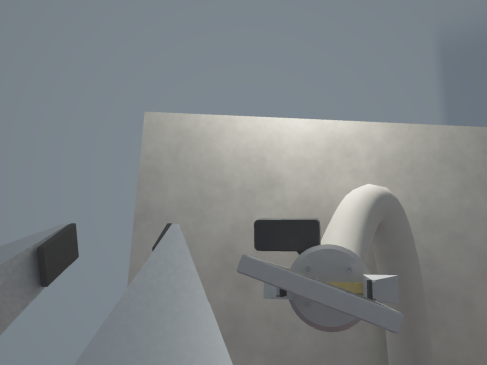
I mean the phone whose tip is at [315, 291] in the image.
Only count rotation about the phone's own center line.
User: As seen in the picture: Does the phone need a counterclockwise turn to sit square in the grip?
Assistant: yes

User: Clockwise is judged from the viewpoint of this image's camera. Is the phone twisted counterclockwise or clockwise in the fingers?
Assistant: clockwise

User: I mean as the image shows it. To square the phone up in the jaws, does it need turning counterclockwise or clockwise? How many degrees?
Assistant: counterclockwise, 18.8 degrees

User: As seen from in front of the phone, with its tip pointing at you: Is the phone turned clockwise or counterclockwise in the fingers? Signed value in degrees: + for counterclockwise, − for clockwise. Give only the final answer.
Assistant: -18.8
